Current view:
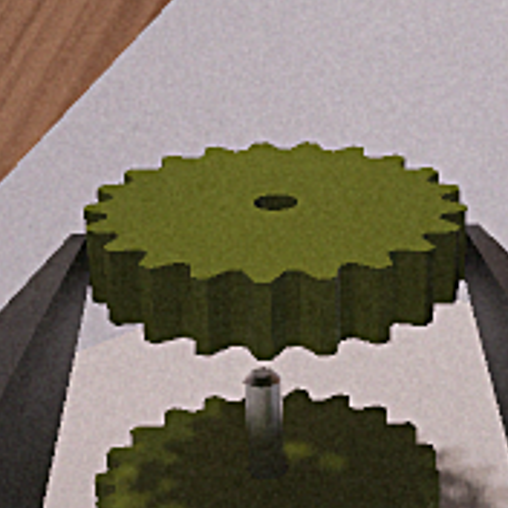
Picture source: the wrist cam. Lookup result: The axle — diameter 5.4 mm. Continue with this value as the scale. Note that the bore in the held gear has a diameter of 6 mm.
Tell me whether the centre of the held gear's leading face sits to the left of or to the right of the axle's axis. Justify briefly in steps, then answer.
Leading end at [277, 271], axle at [262, 371]
Gap along the axis ≈ 16.9 mm
Pushed straight on, it lands at [282, 380]
Its miss has a component of 19.8 px to the right
Scale that way ≈ 6.92 px/mm
Offset = 19.8 / 6.92 = 2.9 mm
Final answer: Right

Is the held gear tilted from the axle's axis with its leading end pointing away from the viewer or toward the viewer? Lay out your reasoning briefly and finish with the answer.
Leading end at [277, 271]
10 mm back along its center line: [275, 204]
If it were straight, that would be at [274, 203]
The difference has a component of 0.9 px toward the viewer
At about 2.42 px/mm, that's 0.9 / 2.42 = 0.4 mm
Its rear end leans asin(0.4 / 10) = 2° that way, so its leading end points away from the viewer
Final answer: Away

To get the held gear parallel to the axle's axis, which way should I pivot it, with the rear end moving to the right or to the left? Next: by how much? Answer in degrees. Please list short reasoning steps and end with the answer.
Leading end at [277, 271]
10 mm back along its center line: [275, 204]
If it were straight, that would be at [274, 203]
The difference has a component of 1.3 px to the right
At about 7.35 px/mm, that's 1.3 / 7.35 = 0.2 mm
Its rear end leans asin(0.2 / 10) = 1° that way, so its leading end points to the left
Final answer: Left, 1 deg

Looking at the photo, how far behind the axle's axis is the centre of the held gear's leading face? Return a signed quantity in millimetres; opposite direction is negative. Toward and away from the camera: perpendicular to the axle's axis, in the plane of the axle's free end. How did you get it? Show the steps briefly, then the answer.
Leading end at [277, 271], axle at [262, 371]
Gap along the axis ≈ 16.9 mm
Pushed straight on, it lands at [282, 380]
Its miss has a component of 9.2 px toward the viewer
Scale that way ≈ 3.16 px/mm
Offset = 9.2 / 3.16 = 2.9 mm
Final answer: -2.9
